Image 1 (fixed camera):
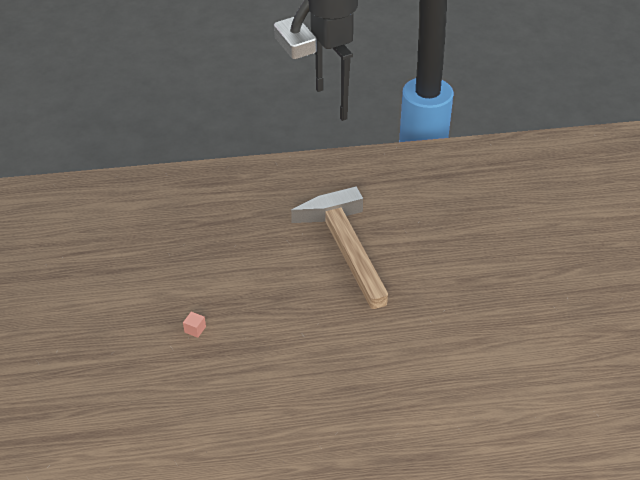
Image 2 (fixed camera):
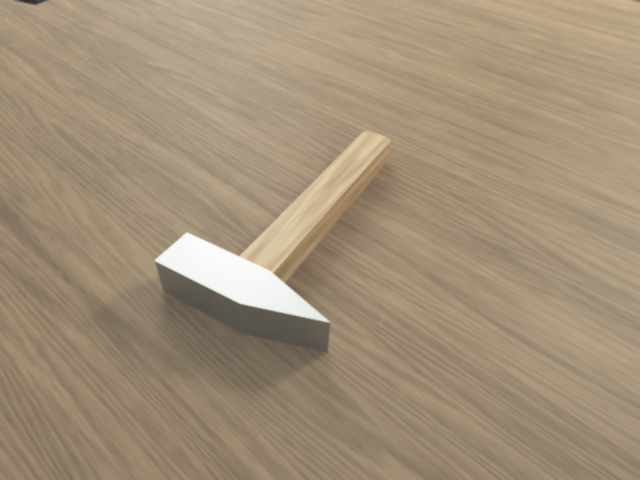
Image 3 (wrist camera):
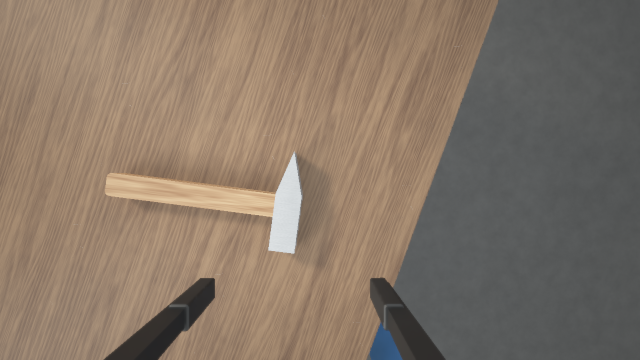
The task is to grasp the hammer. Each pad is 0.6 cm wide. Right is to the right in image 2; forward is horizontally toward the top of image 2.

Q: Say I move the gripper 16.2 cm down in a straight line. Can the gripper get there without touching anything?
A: Yes
